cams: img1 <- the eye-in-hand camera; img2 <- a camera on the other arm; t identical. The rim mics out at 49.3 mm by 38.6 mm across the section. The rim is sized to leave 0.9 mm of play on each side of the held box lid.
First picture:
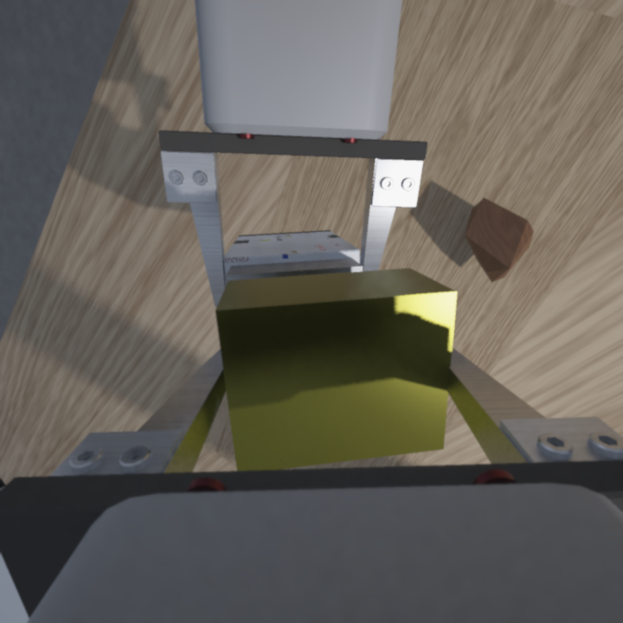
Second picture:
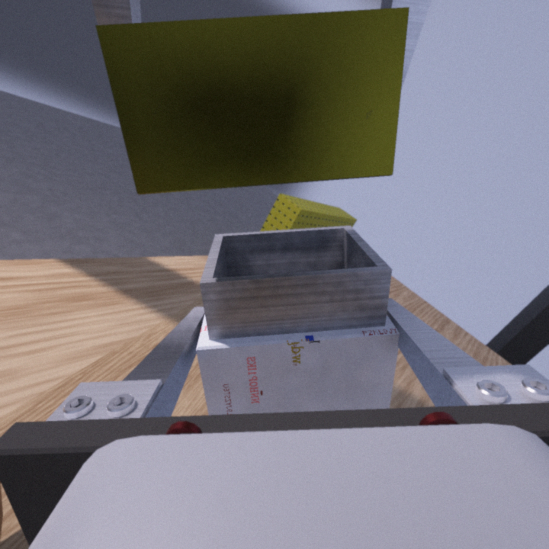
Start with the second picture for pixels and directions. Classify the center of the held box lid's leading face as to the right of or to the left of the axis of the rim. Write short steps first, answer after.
Leading end at (263, 171), rim at (288, 248)
Gap along the axis ≈ 23.6 mm
Pushed straight on, it lands at (268, 251)
Its miss has a component of 20.8 px to the left
Scale that way ≈ 3.25 px/mm
Offset = 20.8 / 3.25 = 6.4 mm
Answer: left
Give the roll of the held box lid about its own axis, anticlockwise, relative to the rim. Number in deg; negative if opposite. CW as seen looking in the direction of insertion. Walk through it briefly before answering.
Across its leading end, its midline runs from (163, 178) to (361, 163)
Matched to the rim, that would run from (163, 178) to (361, 163)
So it's rolled about 0°
Answer: 0
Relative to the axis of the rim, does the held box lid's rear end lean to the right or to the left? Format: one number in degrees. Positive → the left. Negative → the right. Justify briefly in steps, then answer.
Leading end at (263, 171)
20 mm back along its center line: (257, 86)
If it were straight, that would be at (258, 86)
The difference has a component of 1.2 px to the left
At about 4.07 px/mm, that's 1.2 / 4.07 = 0.3 mm
Its rear end leans asin(0.3 / 20) = 1° that way, so its leading end points to the right
Answer: 1
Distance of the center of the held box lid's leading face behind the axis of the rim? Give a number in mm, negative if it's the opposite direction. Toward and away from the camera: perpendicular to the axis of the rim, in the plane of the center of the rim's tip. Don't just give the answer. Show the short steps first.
The second picture: leading end at (263, 171), rim at (288, 248)
The first picture: leading end at (323, 341), rim at (298, 321)
Let g be the gap along the axis, d the offset away from the second picture's camera, and s the offset to the right in the second picture
s ≈ -6.4 mm
In the second picture it looks 21.5 mm out along the axis: 0.93 g + 0.36 d + 0.01 s = 21.5
In the first picture it looks 8.0 mm out along the axis: 0.34 g + 0.92 d - 0.18 s = 8.0
Solving: g = 23.7 mm, d = -1.3 mm
Answer: -1.3
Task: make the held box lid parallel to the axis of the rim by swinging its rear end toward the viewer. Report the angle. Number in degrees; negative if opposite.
0
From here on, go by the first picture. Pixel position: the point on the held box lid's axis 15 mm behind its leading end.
(332, 362)
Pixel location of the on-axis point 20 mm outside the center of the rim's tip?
(302, 341)
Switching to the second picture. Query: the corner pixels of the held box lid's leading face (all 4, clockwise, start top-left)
(137, 195), (179, 167), (341, 156), (392, 175)
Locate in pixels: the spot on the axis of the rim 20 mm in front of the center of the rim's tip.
(287, 182)
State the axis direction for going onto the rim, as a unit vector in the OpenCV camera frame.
[0.05, 0.90, 0.43]
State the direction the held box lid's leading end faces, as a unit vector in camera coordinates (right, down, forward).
[0.06, 0.90, 0.44]
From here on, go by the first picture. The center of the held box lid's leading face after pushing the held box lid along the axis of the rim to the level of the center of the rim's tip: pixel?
(315, 317)
